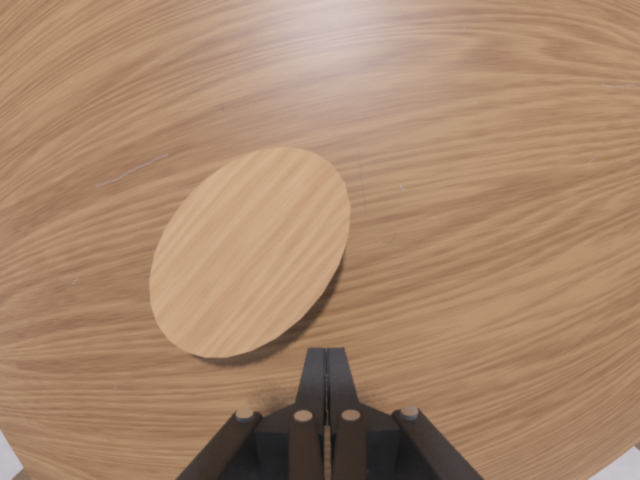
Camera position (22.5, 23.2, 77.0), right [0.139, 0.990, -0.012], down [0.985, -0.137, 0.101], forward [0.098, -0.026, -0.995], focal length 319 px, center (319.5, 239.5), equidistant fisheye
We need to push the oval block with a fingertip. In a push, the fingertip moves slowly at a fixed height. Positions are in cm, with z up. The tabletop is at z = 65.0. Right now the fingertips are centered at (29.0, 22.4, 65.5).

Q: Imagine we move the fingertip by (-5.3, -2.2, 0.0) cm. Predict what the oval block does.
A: It slides along with almost no turn.

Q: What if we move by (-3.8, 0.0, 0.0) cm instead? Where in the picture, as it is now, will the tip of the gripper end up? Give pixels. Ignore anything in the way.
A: (312, 281)
